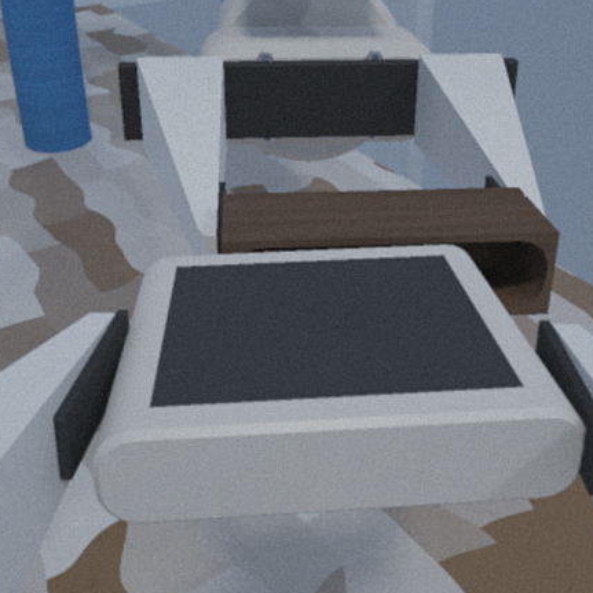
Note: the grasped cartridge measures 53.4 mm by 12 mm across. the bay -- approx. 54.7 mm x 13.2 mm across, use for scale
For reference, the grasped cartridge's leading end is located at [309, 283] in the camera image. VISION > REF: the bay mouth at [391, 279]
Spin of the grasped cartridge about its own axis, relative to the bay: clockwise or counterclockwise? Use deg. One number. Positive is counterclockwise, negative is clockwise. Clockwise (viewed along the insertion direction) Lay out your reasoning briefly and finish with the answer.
Across its leading end, its midline runs from [149, 290] to [465, 276]
Matched to the bay, that would run from [149, 287] to [465, 278]
So it's rolled about 1° counterclockwise
=> +1
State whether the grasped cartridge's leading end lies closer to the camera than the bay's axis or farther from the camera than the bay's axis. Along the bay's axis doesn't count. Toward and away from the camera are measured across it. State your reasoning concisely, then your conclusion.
Leading end at [309, 283], bay at [391, 279]
Gap along the axis ≈ 5.3 mm
Pushed straight in, it lands at [307, 269]
Its miss has a component of 32.8 px closer to the camera
Scale that way ≈ 5.23 px/mm
Offset = 32.8 / 5.23 = 6.3 mm
=> closer
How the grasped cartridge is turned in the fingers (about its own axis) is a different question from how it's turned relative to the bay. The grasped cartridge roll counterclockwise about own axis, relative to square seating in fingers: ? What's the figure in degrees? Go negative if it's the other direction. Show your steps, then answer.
Across its leading end, its midline runs from [149, 290] to [465, 276]
Square in the fingers, that would run from [149, 286] to [465, 279]
So it's rolled about 2° counterclockwise
=> +2
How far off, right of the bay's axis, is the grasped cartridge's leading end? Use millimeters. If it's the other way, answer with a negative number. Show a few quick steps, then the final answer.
Leading end at [309, 283], bay at [391, 279]
Gap along the axis ≈ 5.3 mm
Pushed straight in, it lands at [307, 269]
Its miss has a component of 77.9 px left
Scale that way ≈ 5.88 px/mm
Offset = 77.9 / 5.88 = 13.2 mm
=> -13.2
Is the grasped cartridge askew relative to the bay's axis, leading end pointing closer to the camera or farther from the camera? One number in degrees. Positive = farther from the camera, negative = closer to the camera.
+3
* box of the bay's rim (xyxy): [230, 241, 545, 317]
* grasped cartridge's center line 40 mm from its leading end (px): [335, 418]
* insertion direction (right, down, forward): [-0.08, -0.43, 0.90]
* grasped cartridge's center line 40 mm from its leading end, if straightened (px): [336, 434]
